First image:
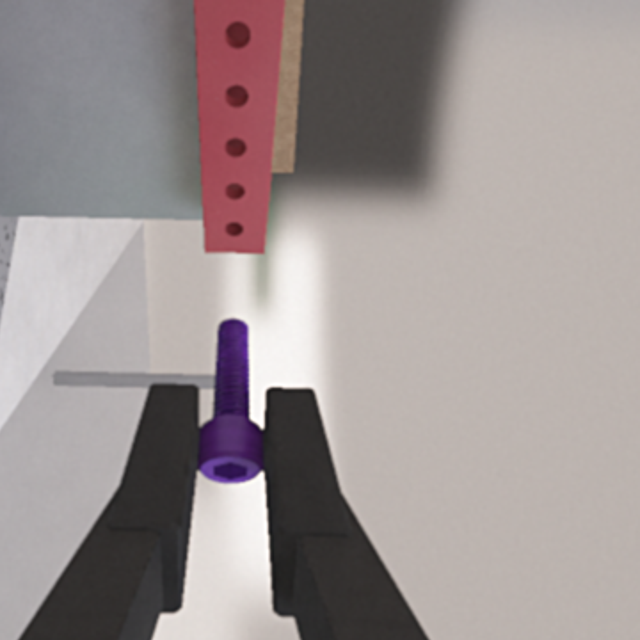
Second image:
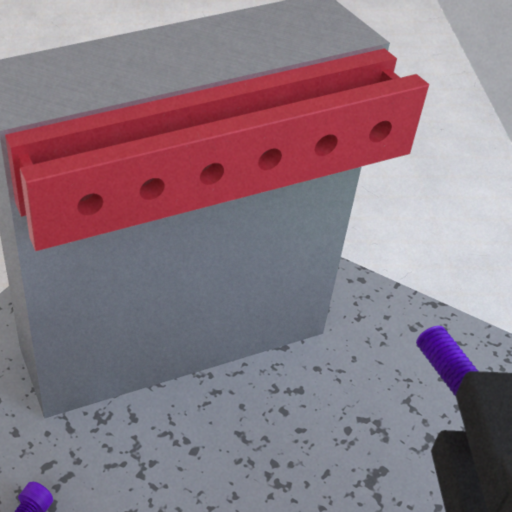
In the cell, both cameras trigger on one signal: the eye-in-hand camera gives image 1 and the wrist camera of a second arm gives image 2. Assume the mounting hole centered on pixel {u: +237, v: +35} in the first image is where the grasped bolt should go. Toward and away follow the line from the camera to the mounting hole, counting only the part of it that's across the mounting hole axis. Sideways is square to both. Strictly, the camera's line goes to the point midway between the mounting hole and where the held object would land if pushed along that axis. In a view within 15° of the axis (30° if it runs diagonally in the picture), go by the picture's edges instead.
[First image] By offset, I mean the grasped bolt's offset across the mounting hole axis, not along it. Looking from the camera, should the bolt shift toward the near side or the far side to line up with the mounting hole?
Near side

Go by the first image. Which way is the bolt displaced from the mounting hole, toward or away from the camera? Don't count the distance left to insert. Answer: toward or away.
away

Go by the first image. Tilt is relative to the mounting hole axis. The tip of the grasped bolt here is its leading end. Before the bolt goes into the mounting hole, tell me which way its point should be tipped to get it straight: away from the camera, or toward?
Toward
